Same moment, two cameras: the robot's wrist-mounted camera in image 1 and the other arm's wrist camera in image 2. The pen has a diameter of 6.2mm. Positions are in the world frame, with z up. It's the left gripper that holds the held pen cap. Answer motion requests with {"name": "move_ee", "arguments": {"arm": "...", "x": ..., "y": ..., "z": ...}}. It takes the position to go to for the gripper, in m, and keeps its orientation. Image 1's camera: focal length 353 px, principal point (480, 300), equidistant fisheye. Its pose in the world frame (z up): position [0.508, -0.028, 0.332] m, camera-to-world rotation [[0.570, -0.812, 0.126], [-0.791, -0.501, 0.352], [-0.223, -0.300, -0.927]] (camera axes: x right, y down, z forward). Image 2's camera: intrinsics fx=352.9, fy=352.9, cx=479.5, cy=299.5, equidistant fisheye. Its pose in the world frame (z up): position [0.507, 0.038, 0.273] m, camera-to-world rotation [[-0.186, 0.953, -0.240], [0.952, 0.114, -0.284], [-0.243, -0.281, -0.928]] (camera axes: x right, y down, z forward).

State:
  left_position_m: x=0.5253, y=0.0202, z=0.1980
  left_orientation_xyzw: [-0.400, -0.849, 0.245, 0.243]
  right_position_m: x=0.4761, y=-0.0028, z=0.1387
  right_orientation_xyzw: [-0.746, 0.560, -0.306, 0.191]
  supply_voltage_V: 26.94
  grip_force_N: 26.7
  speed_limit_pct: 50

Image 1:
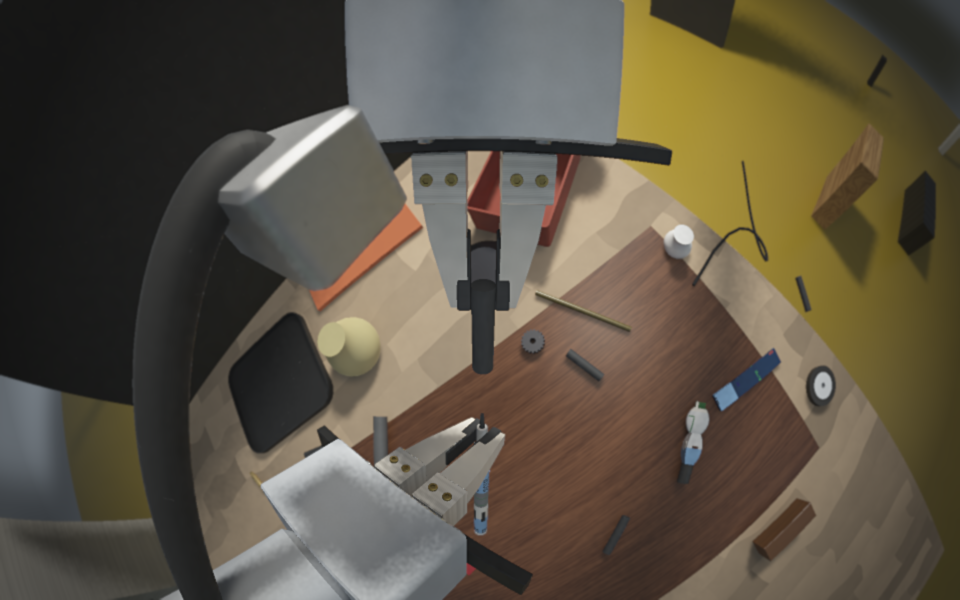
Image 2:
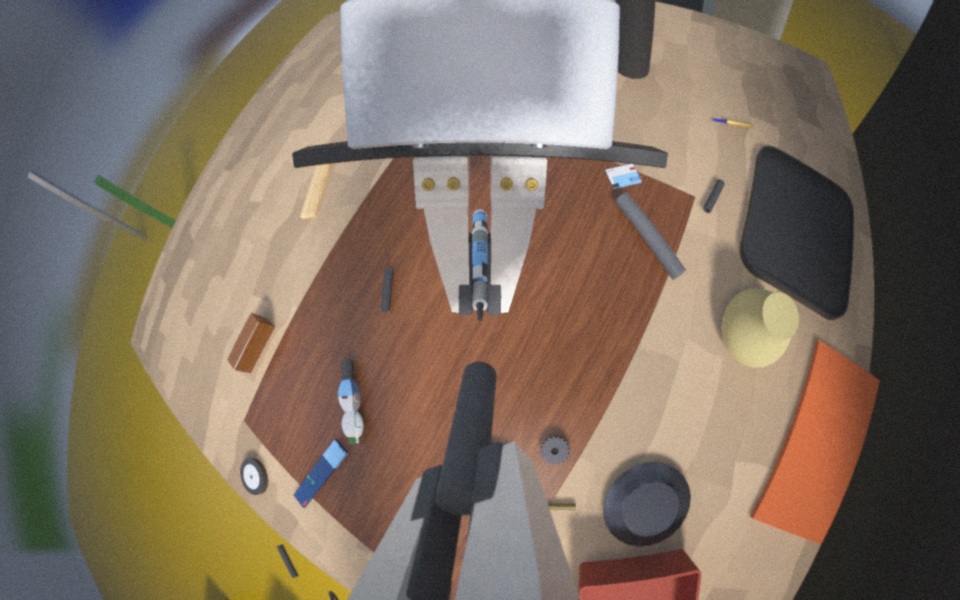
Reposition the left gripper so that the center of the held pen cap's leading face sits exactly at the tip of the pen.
{"name": "move_ee", "arguments": {"arm": "left", "x": 0.5050, "y": 0.0113, "z": 0.1785}}
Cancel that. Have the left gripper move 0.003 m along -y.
{"name": "move_ee", "arguments": {"arm": "left", "x": 0.5253, "y": 0.0172, "z": 0.1980}}
